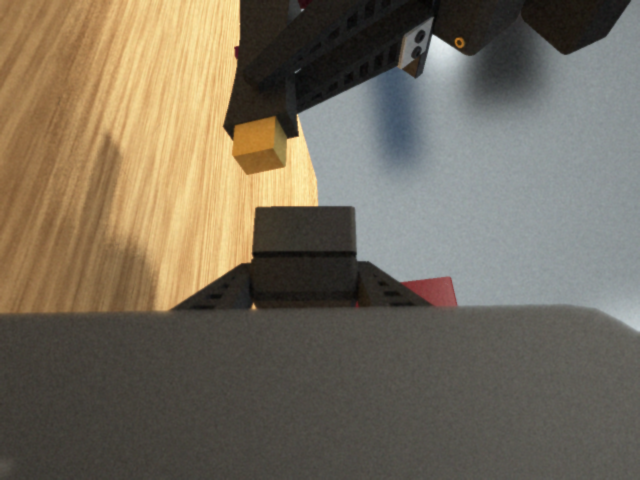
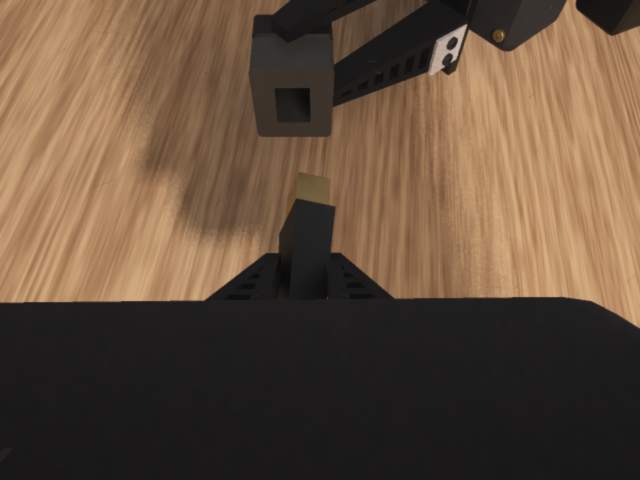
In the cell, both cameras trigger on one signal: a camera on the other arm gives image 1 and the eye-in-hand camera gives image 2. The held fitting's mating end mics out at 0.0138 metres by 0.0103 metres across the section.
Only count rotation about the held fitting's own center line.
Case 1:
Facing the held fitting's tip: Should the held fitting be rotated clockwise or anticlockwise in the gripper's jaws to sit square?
clockwise
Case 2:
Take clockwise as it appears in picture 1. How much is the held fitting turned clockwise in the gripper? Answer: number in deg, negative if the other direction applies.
-16
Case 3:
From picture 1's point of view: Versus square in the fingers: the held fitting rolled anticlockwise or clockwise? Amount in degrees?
anticlockwise, 16°
